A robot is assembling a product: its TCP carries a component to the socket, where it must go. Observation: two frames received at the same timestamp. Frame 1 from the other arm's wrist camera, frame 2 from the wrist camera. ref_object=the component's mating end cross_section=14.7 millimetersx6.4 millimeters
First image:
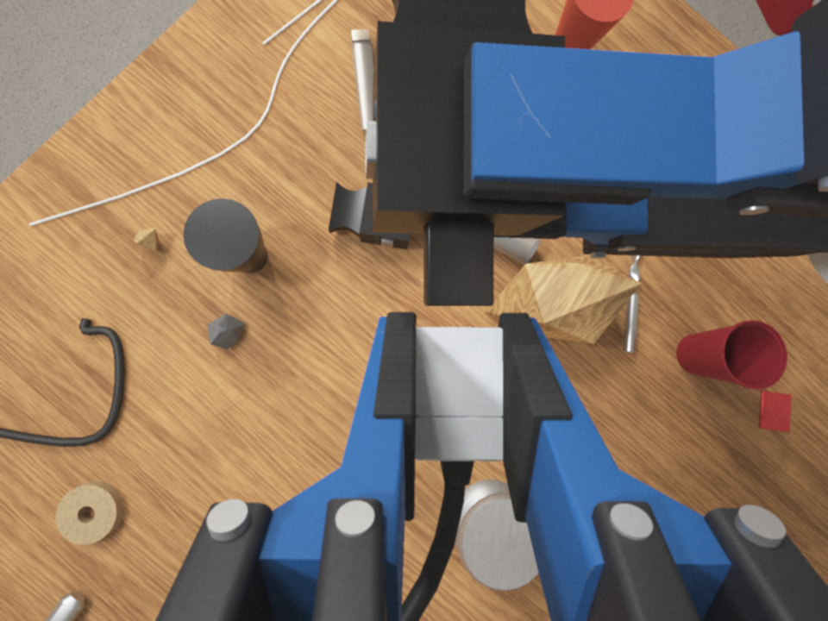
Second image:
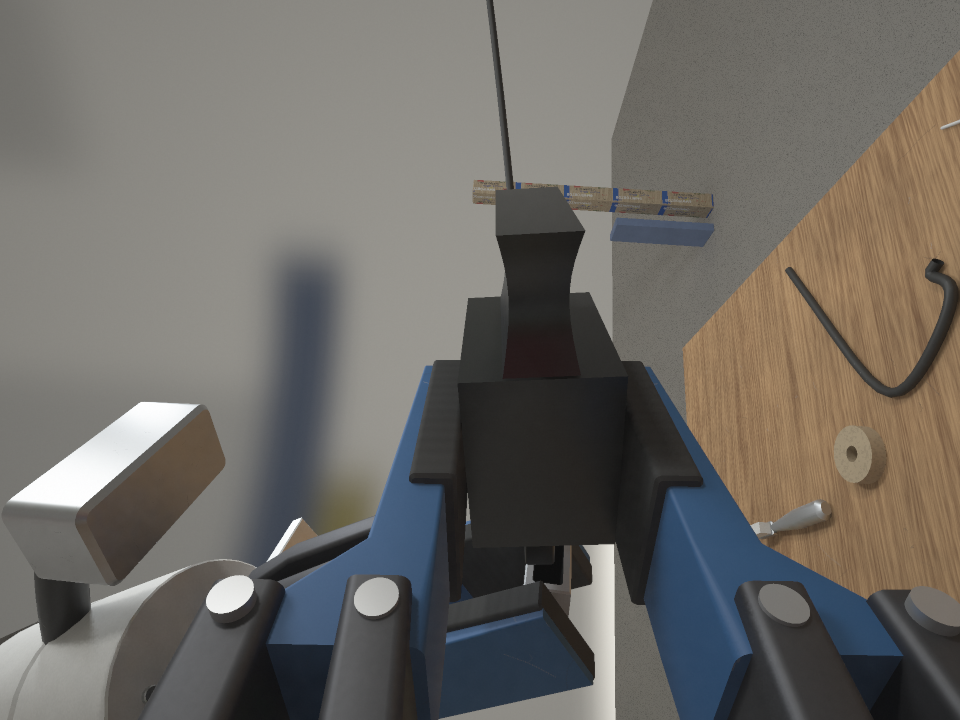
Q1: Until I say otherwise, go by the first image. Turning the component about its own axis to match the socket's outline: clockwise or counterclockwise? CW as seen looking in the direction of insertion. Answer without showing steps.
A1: clockwise
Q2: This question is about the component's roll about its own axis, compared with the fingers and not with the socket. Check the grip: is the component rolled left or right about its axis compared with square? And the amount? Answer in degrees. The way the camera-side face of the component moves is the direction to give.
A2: 0°
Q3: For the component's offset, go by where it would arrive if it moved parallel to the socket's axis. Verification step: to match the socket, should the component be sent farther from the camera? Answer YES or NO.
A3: YES
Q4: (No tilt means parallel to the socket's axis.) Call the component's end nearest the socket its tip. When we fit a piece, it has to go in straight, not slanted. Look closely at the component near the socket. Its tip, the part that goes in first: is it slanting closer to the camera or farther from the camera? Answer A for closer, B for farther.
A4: B
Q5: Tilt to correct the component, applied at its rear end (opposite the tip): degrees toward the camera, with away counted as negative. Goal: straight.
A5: -3°
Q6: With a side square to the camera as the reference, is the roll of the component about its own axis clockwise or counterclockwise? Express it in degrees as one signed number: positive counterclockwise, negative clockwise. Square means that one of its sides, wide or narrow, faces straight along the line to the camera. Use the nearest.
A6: +13
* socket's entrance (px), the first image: (457, 327)
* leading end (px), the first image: (458, 306)
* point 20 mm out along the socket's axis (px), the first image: (457, 240)
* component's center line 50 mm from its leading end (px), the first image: (458, 79)
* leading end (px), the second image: (537, 540)
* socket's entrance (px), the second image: (549, 556)
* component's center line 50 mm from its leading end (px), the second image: (534, 346)
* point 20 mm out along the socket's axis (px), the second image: (554, 491)
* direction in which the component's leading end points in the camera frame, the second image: [0.06, 0.89, 0.46]
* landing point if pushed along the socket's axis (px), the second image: (536, 554)
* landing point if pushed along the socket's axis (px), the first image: (457, 327)
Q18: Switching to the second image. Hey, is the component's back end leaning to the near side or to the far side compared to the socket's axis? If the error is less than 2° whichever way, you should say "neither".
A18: neither
